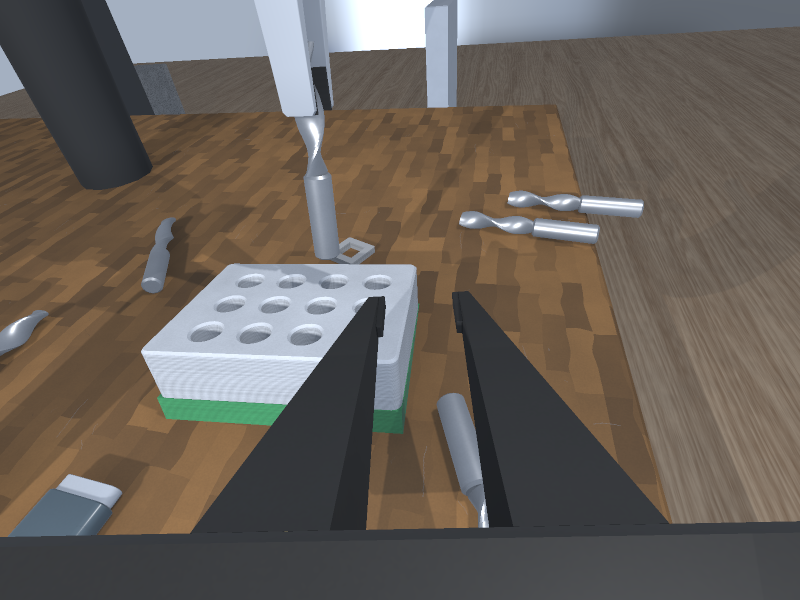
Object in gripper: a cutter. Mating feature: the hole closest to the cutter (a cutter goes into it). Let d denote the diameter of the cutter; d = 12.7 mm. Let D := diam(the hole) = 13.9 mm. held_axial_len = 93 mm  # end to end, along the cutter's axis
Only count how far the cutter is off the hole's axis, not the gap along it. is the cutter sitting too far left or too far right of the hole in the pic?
too far left
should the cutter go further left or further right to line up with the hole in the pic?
further right
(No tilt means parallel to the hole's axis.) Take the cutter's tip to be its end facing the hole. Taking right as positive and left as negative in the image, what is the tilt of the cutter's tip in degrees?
-2°
